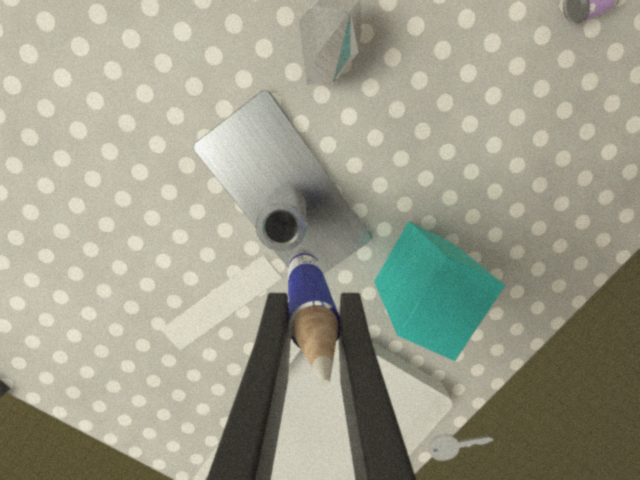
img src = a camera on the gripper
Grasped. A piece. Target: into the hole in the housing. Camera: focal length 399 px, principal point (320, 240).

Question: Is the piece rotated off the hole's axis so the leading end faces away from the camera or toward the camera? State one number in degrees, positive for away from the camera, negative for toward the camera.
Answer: 8
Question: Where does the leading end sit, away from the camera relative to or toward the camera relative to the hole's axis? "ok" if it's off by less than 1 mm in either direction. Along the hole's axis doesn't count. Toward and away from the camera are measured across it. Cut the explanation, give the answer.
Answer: away
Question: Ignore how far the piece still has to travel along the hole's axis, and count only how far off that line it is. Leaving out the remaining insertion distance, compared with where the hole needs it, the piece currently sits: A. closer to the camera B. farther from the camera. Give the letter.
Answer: B
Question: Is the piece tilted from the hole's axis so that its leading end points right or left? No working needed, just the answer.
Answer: left
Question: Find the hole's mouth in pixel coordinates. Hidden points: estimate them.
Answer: (281, 227)
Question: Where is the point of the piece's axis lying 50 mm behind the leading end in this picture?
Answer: (307, 288)
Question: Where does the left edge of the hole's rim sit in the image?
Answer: (264, 226)
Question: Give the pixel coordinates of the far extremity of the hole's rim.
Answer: (279, 243)
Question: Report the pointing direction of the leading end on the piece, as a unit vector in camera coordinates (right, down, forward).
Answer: [-0.08, -0.14, 0.99]
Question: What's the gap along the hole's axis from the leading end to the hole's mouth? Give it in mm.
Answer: Hard to tell when looking along the axis: probably 0 to 20 mm. A look from the side would settle it.
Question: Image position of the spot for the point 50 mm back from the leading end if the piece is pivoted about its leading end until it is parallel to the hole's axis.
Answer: (302, 304)
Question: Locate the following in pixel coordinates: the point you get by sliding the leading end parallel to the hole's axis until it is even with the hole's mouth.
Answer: (303, 259)
